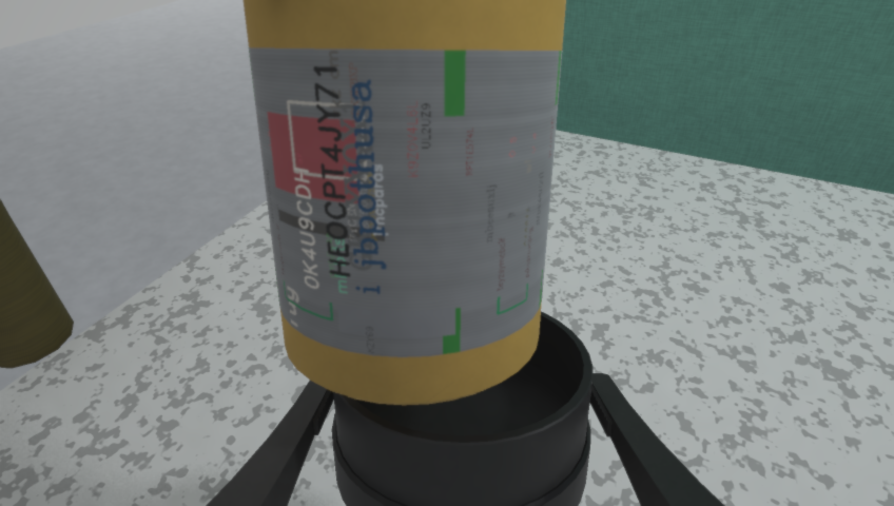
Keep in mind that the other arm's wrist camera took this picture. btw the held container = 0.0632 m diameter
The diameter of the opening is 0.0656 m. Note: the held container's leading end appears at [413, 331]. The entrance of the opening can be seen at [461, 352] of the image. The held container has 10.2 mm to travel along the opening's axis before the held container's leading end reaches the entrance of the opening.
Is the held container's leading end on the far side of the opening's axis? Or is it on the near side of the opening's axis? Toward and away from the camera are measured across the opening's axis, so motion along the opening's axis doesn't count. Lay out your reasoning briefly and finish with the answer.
Leading end at [413, 331], opening at [461, 352]
Gap along the axis ≈ 10.2 mm
Pushed straight in, it lands at [414, 365]
Its miss has a component of 12.1 px to the near side
Scale that way ≈ 2.1 px/mm
Offset = 12.1 / 2.1 = 5.8 mm
Final answer: near side
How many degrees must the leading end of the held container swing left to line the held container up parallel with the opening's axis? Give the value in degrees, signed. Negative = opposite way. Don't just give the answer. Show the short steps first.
Leading end at [413, 331]
50 mm back along its center line: [410, 134]
If it were straight, that would be at [407, 134]
The difference has a component of 2.3 px right
At about 4.51 px/mm, that's 2.3 / 4.51 = 0.5 mm
Its back end leans asin(0.5 / 50) = 1° that way, so its leading end points left
Final answer: -1
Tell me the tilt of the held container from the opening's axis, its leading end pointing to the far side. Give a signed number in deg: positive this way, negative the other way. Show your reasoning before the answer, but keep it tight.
Leading end at [413, 331]
50 mm back along its center line: [410, 134]
If it were straight, that would be at [407, 134]
The difference has a component of 0.4 px to the far side
At about 0.79 px/mm, that's 0.4 / 0.79 = 0.5 mm
Its back end leans asin(0.5 / 50) = 1° that way, so its leading end points to the near side
Final answer: -1
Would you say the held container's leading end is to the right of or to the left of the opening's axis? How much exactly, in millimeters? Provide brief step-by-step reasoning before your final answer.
Leading end at [413, 331], opening at [461, 352]
Gap along the axis ≈ 10.2 mm
Pushed straight in, it lands at [414, 365]
Its miss has a component of 46.8 px left
Scale that way ≈ 3.71 px/mm
Offset = 46.8 / 3.71 = 12.6 mm
Final answer: 12.6 mm left
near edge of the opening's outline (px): [468, 435]
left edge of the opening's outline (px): [341, 353]
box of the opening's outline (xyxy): [340, 298, 583, 435]
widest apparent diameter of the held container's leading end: 235 px
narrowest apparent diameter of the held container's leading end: 121 px
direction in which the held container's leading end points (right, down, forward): [-0.01, 0.93, 0.36]
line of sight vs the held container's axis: 60 degrees
